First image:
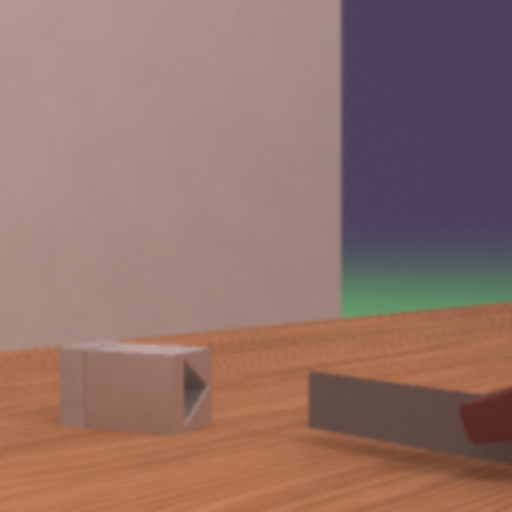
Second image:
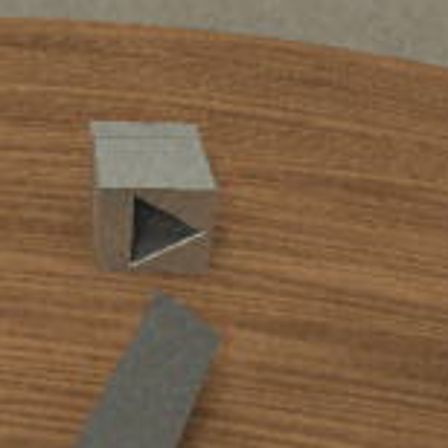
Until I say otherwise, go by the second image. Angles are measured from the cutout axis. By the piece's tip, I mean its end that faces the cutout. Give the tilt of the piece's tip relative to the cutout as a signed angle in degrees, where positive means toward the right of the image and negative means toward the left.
+21.5°

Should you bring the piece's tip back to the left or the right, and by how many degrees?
The left, 21.5°
